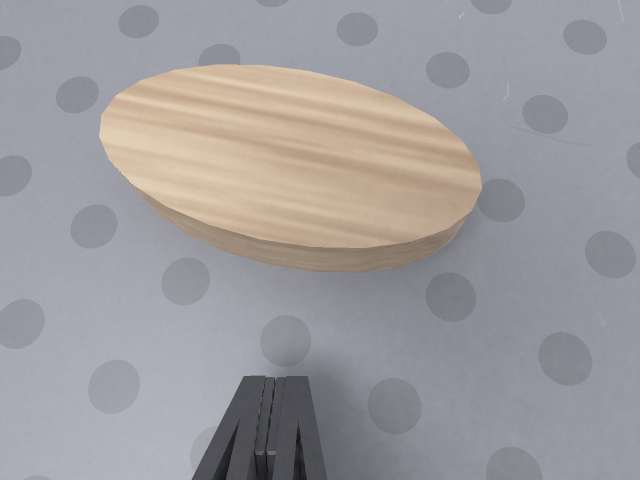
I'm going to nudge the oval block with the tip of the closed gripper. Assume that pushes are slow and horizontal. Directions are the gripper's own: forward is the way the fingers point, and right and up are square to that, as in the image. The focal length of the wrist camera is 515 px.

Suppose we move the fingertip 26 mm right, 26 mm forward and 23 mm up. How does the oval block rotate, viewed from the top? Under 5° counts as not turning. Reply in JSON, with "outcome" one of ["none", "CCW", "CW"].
{"outcome": "CCW"}
